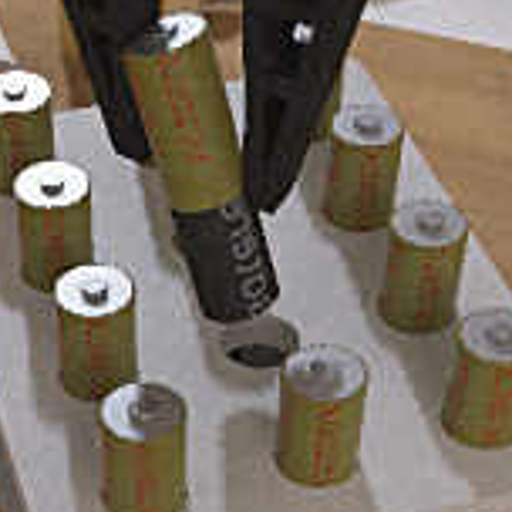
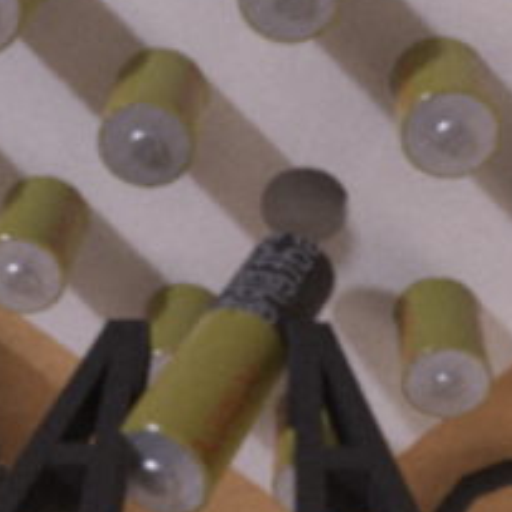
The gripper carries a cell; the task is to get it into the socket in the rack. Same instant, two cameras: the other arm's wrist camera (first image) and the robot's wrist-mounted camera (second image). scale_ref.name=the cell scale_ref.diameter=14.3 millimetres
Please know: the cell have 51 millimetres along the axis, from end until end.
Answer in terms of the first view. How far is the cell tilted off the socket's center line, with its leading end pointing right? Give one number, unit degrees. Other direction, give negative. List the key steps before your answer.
Leading end at (240, 301)
50 mm back along its center line: (163, 34)
If it were straight, that would be at (251, 49)
The difference has a component of 89.5 px left
At about 6.47 px/mm, that's 89.5 / 6.47 = 13.8 mm
Its back end leans asin(13.8 / 50) = 16° that way, so its leading end points right
Answer: +16
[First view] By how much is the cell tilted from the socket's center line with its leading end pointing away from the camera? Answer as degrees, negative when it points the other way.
-9
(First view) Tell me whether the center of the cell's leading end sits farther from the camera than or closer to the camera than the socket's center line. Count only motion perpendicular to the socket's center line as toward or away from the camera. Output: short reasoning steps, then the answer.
The first view: leading end at (240, 301), socket at (259, 340)
The second view: leading end at (293, 272), socket at (304, 206)
Let g be the gap along the axis, d the offset away from the first view's camera, and s the offset to the right in the first view
s ≈ -3.8 mm
In the first view it looks 6.7 mm out along the axis: 0.74 g + 0.67 d + 0.01 s = 6.7
In the second view it looks 10.4 mm out along the axis: 0.48 g - 0.77 d - 0.42 s = 10.4
Solving: g = 12.4 mm, d = -3.7 mm
Answer: Closer
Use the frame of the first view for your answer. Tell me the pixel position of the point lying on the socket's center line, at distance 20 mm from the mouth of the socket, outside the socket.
(264, 254)
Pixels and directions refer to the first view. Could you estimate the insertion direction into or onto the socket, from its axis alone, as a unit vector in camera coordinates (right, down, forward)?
[0.03, 0.64, 0.77]
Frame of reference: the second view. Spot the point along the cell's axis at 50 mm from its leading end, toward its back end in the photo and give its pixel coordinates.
(156, 474)
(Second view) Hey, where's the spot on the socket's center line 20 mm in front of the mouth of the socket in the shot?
(303, 270)
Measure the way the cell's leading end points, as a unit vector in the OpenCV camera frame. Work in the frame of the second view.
[0.37, -0.42, 0.83]
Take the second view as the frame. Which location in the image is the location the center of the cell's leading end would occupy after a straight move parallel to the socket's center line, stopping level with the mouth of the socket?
(294, 232)
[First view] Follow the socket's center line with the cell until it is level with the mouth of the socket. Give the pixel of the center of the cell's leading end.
(238, 353)
